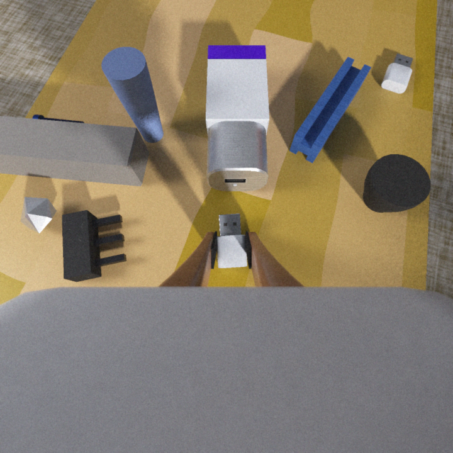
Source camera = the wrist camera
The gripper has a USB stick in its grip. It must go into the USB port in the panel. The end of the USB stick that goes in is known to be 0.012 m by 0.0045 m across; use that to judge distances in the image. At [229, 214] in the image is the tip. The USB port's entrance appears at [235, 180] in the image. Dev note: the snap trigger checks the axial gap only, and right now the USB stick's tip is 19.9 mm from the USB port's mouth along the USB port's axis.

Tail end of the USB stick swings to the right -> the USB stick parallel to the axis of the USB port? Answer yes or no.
No
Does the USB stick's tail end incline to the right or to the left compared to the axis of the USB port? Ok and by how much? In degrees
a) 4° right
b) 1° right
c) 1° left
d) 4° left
a
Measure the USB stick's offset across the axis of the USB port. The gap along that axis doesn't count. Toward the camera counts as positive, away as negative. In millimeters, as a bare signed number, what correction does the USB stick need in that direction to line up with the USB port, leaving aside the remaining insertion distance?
3.1
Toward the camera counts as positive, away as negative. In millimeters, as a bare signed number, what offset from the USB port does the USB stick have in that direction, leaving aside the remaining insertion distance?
-3.1
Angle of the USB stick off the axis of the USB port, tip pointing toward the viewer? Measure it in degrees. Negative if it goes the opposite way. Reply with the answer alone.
+17
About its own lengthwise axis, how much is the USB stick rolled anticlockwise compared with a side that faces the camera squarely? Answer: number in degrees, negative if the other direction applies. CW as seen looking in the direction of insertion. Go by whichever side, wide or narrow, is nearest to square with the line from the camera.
0
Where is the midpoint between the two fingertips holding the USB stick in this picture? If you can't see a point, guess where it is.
[231, 240]
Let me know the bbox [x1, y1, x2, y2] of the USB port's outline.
[224, 178, 245, 182]
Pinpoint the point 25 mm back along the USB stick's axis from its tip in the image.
[232, 258]
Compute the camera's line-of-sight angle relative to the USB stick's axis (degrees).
86°
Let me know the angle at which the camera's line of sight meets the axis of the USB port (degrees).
63°
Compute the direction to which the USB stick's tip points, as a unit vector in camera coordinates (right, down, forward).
[-0.06, -1.00, 0.04]
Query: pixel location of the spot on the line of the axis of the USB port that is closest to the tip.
[235, 212]
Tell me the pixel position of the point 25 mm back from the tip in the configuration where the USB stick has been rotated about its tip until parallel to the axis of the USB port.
[229, 257]
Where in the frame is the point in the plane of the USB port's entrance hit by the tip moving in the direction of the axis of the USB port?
[229, 183]
